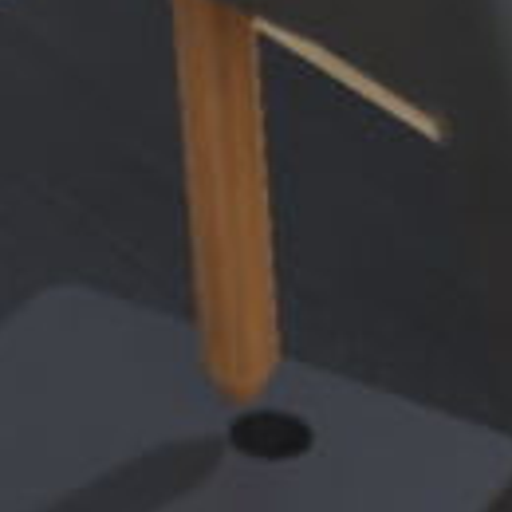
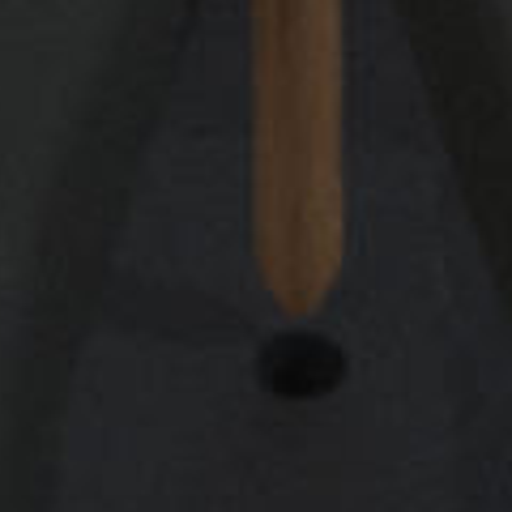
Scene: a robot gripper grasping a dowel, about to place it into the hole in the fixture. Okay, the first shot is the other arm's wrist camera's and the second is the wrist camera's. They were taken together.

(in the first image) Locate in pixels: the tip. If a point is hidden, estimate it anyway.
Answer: [242, 396]
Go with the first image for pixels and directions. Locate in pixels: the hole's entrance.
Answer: [270, 434]
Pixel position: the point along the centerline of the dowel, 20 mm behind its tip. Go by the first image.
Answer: [227, 199]
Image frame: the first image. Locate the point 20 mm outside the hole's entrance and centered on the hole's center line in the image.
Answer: [280, 239]
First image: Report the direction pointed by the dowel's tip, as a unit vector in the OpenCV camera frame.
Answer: [0.09, 0.90, 0.42]
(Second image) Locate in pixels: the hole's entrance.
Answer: [300, 364]
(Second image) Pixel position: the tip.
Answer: [299, 307]
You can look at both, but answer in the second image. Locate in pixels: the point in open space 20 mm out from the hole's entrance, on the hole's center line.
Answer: [308, 153]
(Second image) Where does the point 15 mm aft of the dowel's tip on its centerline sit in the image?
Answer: [297, 141]
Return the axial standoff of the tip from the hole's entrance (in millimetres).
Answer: 3.2
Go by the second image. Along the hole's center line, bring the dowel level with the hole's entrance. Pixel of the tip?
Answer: [297, 339]
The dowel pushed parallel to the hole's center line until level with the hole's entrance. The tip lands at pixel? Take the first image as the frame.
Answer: [241, 426]
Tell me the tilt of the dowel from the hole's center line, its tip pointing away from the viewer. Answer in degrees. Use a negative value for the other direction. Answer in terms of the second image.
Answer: -5
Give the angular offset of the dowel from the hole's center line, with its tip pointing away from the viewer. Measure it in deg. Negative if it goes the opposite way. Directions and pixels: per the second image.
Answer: -5
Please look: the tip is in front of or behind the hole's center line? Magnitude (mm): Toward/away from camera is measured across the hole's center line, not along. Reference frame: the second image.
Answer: 2.8 mm behind
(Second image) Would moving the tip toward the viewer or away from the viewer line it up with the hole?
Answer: toward
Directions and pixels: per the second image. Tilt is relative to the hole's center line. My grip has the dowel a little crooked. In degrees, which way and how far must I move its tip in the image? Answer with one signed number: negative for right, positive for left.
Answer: 3°
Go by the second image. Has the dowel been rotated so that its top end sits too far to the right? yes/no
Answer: no
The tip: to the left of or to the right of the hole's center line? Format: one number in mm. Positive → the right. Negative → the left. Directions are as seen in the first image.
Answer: -2.6
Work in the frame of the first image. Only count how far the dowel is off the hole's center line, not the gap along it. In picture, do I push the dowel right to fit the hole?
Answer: Yes
